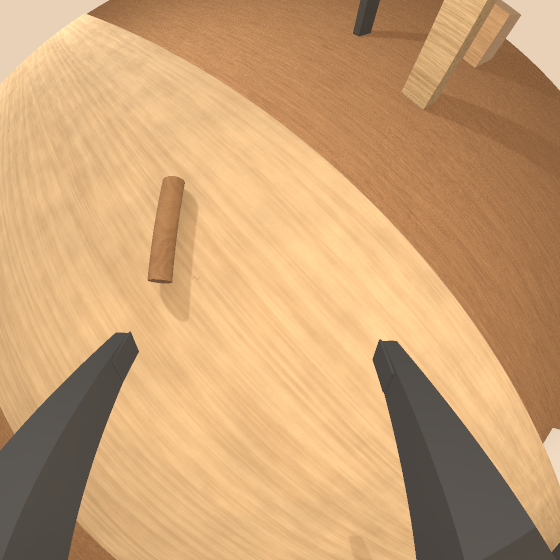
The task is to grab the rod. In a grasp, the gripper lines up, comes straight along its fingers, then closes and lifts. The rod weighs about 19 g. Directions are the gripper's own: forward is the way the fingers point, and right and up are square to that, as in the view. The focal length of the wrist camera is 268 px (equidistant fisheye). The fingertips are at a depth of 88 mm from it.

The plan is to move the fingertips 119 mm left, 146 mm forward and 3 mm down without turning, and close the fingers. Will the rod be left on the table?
No

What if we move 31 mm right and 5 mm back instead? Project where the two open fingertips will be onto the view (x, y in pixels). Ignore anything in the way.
[211, 359] and [453, 353]

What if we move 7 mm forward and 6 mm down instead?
[146, 340] and [367, 347]

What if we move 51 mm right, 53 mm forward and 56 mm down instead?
[274, 353] and [405, 350]

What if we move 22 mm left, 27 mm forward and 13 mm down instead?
[128, 321] and [306, 329]

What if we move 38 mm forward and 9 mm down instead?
[171, 303] and [350, 307]

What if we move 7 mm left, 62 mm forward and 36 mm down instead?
[183, 315] and [324, 319]

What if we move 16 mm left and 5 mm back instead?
[96, 345] and [331, 361]

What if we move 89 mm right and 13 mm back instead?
[392, 377] and [547, 350]
